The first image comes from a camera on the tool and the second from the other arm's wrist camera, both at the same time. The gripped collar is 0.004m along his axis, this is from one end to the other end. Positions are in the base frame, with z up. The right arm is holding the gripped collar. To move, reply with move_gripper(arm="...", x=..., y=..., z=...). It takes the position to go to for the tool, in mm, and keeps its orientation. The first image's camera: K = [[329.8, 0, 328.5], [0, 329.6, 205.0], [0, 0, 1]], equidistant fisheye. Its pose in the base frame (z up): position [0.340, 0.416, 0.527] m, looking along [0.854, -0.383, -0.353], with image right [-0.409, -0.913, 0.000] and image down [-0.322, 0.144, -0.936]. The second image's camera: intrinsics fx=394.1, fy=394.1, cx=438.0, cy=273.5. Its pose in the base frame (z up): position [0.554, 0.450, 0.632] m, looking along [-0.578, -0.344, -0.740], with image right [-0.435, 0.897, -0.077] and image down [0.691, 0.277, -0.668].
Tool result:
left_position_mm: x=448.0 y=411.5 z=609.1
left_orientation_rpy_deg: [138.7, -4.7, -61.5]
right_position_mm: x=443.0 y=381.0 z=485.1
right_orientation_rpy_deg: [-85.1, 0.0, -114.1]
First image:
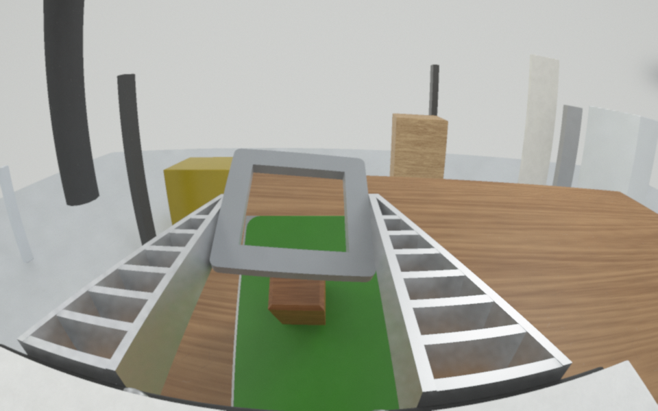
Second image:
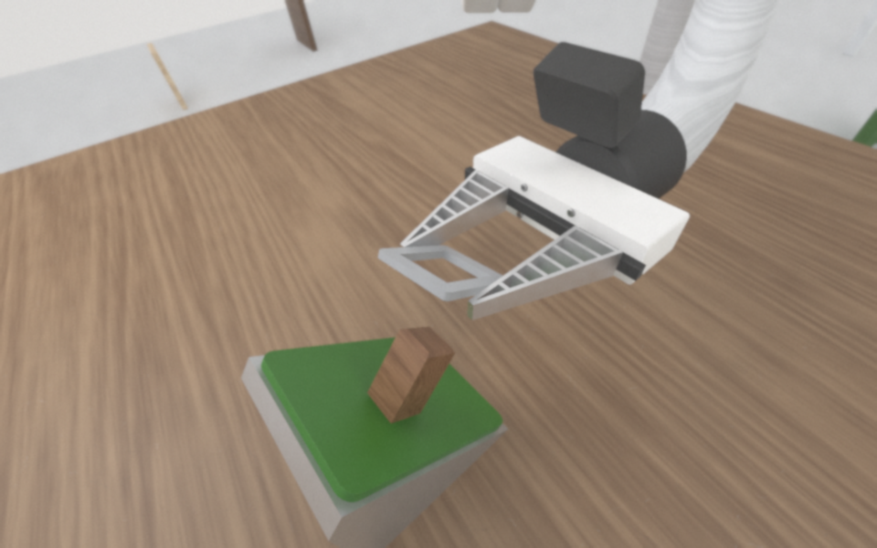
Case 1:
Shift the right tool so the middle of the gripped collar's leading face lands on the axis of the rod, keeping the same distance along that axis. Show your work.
Now at x=443.0 y=381.0 z=485.1
Move by x=-7.8 y=6.8 z=-8.6
x: 443.0 - 7.8 = 435.2
y: 381.0 + 6.8 = 387.8
z: 485.1 - 8.6 = 476.5
Final answer: move_gripper(arm="right", x=435.2, y=387.8, z=476.5)
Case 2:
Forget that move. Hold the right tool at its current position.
move_gripper(arm="right", x=443.0, y=381.0, z=485.1)
